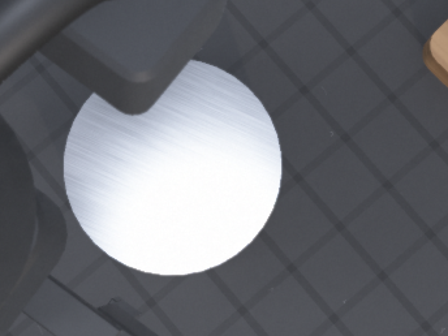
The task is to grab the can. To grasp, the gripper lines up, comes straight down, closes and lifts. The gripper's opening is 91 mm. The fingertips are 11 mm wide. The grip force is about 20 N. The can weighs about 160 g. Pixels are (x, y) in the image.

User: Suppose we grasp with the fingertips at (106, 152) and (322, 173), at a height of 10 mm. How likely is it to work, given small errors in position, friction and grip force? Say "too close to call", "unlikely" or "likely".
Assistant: unlikely
